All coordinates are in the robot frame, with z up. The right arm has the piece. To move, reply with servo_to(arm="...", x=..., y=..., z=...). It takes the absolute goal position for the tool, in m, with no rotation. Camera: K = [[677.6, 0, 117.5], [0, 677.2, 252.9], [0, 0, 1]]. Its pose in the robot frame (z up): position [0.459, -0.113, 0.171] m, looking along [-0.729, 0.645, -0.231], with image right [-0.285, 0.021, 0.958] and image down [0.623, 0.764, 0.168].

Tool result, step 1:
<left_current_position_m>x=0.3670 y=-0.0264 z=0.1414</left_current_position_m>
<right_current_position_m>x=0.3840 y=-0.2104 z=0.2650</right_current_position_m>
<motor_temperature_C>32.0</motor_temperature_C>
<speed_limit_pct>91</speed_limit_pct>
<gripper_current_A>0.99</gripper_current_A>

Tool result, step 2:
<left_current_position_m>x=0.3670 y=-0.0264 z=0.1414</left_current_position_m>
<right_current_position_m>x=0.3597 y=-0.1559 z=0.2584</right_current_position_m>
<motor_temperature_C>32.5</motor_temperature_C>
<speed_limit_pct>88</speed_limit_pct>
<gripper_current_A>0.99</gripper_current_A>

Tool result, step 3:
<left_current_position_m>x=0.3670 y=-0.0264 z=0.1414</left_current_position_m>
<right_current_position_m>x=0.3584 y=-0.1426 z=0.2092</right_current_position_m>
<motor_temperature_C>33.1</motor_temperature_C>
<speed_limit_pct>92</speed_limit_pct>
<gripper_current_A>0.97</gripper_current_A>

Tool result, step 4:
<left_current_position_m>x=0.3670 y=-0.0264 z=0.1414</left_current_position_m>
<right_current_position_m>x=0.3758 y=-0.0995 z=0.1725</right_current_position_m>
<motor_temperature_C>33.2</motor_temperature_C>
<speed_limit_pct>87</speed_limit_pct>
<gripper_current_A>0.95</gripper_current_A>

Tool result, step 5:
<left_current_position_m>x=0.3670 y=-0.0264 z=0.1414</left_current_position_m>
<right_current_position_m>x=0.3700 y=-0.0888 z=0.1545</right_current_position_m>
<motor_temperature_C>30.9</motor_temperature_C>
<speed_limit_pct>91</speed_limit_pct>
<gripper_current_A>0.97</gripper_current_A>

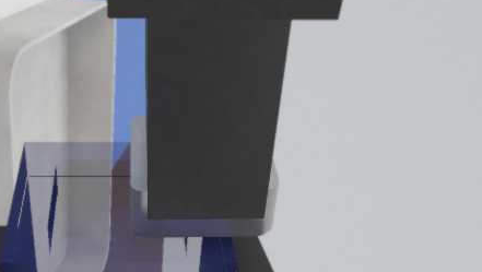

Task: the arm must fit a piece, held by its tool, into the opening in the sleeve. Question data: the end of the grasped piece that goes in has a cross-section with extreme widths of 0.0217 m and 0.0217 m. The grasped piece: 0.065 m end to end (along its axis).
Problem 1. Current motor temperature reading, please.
30.9 C
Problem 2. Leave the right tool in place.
servo_to(arm="right", x=0.3700, y=-0.0888, z=0.1545)
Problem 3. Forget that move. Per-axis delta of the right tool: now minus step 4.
x=-0.0058 y=0.0107 z=-0.0180
